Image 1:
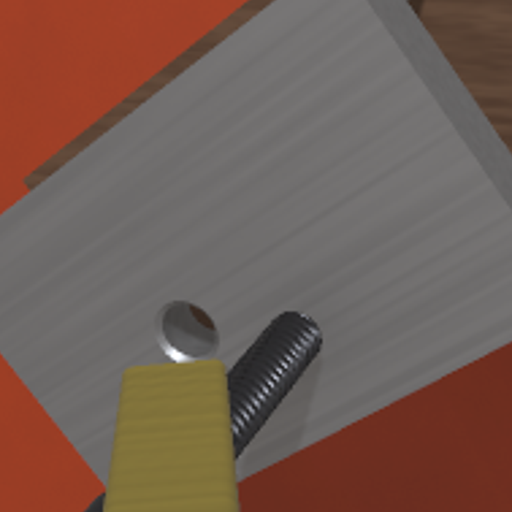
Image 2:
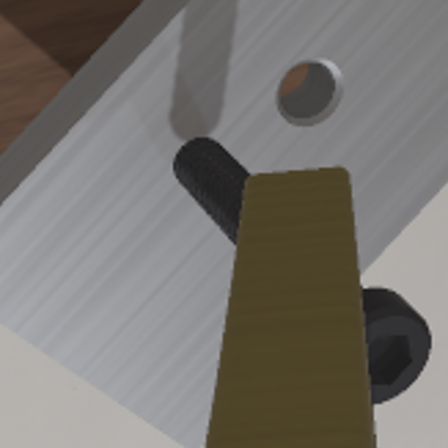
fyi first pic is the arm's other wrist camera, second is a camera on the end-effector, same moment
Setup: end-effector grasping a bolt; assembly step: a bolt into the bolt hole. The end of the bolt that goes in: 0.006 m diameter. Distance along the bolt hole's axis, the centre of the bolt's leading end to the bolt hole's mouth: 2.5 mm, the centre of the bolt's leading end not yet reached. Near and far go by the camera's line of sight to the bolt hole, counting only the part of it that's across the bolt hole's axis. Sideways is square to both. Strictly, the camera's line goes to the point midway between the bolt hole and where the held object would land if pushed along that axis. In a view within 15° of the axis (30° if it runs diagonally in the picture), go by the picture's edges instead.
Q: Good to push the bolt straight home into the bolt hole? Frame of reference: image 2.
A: No. Move the bolt 0.0134 m toward the top of the picture and 0.0057 m to the far side. Then slide it straight in.
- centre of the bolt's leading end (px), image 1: [296, 335]
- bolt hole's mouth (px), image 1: [186, 333]
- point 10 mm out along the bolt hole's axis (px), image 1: [146, 375]
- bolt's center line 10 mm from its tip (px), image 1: [260, 380]
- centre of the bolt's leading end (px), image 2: [198, 161]
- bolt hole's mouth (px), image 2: [310, 92]
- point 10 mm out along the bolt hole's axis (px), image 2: [351, 127]
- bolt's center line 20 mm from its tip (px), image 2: [276, 244]
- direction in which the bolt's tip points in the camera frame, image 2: [-0.44, -0.42, 0.79]
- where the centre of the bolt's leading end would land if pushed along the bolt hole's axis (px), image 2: [190, 152]
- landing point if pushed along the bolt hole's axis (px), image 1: [305, 324]
